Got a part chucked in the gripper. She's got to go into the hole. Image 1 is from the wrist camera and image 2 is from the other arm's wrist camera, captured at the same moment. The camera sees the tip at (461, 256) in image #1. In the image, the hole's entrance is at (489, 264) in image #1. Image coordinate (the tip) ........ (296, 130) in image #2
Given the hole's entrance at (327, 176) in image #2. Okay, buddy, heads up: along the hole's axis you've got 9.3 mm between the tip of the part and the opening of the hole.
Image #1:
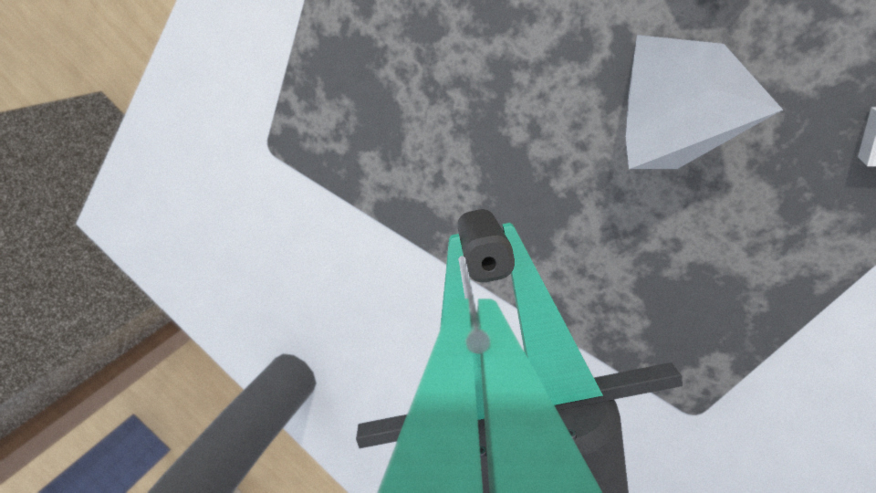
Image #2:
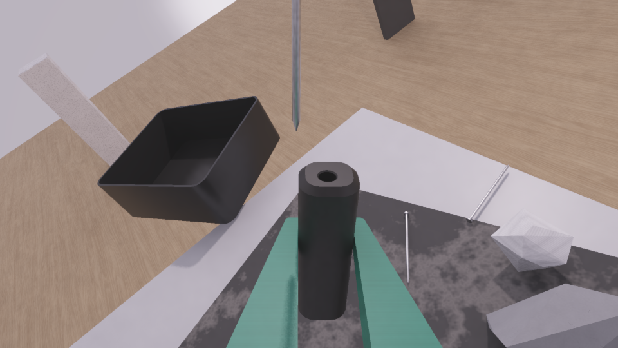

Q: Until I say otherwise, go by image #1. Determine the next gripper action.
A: Move the part 7.5 mm right and 7.3 mm farther from the camera. Then push it straight in.
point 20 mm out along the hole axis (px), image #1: (495, 283)
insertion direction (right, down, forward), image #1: [0.00, -0.24, 0.97]
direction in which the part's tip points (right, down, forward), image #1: [0.00, -0.24, 0.97]
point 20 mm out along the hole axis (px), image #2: (331, 103)
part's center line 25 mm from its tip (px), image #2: (296, 29)
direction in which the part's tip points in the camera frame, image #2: [-0.01, 0.82, 0.57]
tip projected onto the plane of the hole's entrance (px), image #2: (296, 161)
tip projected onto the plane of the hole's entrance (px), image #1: (460, 249)
